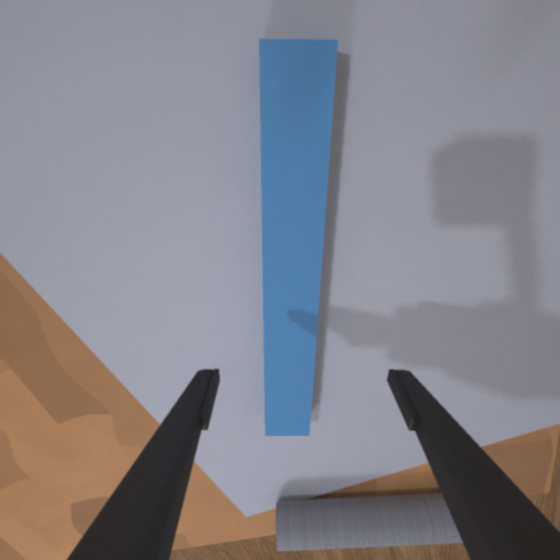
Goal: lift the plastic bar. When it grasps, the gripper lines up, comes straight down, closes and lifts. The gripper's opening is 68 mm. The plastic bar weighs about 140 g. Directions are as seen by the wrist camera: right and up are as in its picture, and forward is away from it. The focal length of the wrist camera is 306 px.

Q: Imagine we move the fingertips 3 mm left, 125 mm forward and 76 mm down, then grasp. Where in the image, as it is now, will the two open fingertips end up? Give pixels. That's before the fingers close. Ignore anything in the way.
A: (246, 419) and (330, 419)

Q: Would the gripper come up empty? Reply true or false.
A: false

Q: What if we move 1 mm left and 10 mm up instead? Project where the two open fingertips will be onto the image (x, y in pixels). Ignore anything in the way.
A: (218, 349) and (385, 349)

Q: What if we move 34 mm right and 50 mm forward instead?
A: (296, 346) and (415, 347)

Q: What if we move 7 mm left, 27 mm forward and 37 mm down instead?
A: (217, 432) and (354, 432)

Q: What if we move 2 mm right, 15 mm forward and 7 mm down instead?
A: (231, 378) and (380, 379)

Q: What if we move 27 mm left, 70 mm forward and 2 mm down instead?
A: (198, 342) and (305, 342)

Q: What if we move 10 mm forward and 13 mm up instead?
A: (224, 337) and (379, 337)
